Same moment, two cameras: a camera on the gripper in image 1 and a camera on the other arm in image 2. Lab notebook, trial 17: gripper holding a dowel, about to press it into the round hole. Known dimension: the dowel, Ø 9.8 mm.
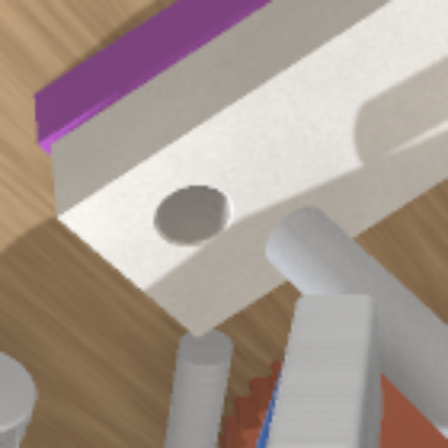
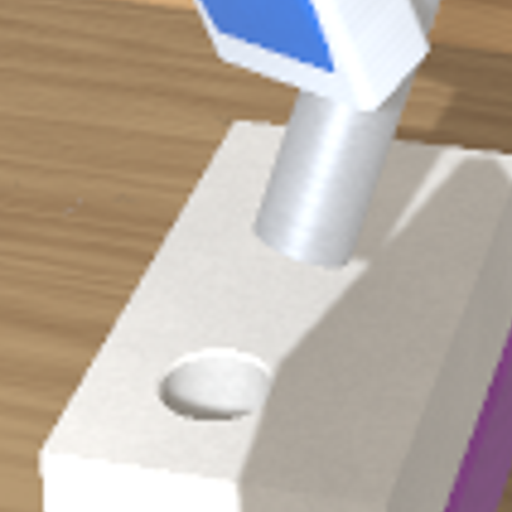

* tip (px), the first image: (295, 235)
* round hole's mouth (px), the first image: (194, 216)
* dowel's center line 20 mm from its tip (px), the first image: (388, 324)
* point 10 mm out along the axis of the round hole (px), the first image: (205, 262)
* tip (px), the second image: (301, 244)
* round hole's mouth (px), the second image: (215, 384)
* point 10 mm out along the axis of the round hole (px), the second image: (211, 292)
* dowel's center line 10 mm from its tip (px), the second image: (335, 146)
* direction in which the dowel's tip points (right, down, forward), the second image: [-0.31, 0.94, 0.13]
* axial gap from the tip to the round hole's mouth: 9.0 mm
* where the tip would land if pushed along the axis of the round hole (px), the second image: (303, 324)
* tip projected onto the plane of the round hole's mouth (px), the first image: (282, 195)

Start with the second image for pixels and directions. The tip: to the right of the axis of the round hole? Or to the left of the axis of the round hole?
right

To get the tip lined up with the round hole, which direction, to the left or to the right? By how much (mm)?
8.5 mm left

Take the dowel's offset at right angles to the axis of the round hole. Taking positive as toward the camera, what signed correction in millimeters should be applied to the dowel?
+9.0 mm

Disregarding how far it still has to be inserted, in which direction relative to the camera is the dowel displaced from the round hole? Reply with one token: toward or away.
away

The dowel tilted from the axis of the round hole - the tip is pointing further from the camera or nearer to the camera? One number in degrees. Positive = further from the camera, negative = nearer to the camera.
-13

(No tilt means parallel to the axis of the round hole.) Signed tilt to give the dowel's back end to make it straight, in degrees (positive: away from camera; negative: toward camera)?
-13°

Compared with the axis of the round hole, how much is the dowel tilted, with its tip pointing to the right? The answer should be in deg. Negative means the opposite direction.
-20

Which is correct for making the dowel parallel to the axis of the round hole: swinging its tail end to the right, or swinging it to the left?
left
